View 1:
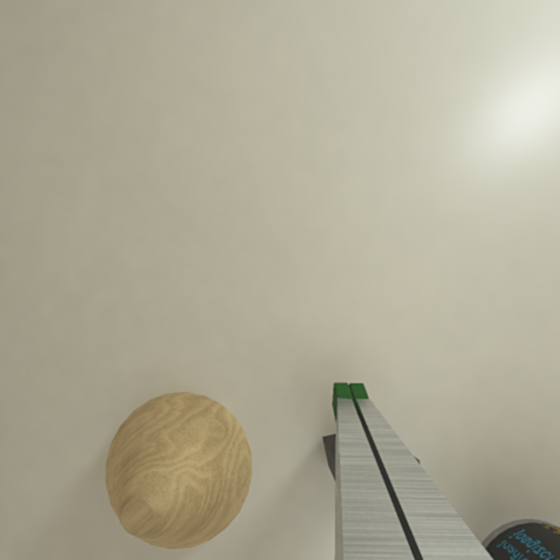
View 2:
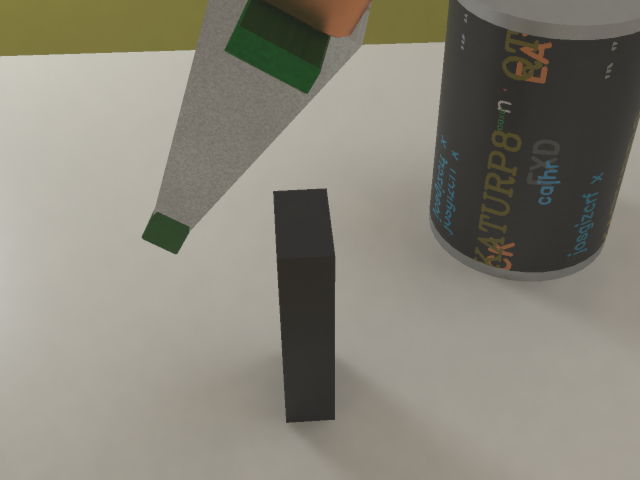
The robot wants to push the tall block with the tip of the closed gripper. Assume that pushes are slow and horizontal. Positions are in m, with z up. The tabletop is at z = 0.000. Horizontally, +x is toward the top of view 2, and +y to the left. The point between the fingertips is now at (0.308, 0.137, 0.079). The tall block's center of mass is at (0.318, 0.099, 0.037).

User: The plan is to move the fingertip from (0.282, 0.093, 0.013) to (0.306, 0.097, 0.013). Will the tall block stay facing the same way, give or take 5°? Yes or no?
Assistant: Yes
